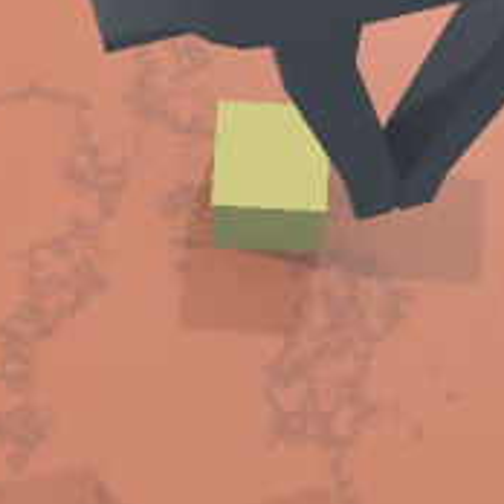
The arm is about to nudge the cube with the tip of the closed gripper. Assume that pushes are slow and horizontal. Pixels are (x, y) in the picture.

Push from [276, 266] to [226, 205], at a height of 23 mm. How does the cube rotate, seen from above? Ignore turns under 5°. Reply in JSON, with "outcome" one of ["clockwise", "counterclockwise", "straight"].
{"outcome": "clockwise"}
